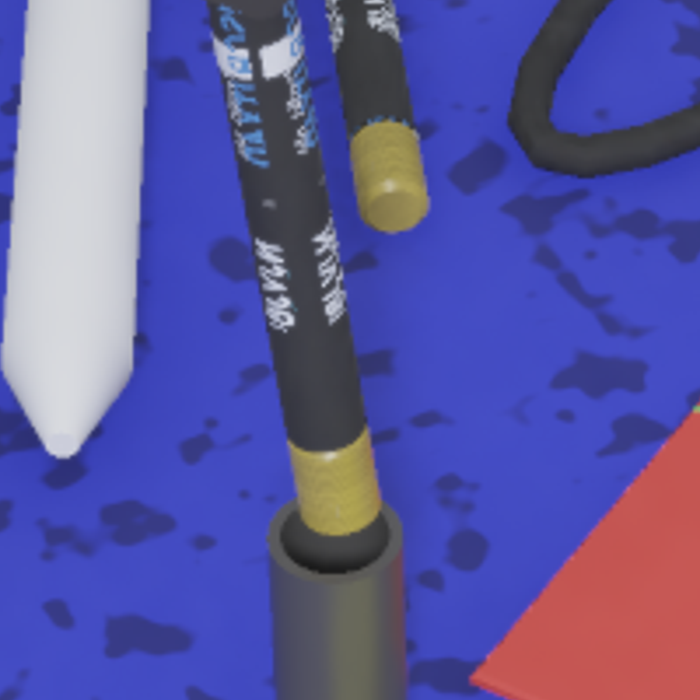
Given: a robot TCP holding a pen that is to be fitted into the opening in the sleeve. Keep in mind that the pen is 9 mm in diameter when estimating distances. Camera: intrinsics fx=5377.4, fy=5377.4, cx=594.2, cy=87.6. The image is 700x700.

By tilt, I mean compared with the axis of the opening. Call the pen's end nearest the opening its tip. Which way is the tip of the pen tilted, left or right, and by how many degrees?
Right, 5.7 degrees

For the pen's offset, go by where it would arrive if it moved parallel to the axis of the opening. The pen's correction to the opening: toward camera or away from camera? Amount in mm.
Toward camera, 1.6 mm.

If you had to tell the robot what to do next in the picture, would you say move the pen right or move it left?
I'd say move it left.

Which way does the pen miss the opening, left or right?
right

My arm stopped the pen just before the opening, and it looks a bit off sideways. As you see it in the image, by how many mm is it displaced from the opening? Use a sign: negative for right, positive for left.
-0.8 mm
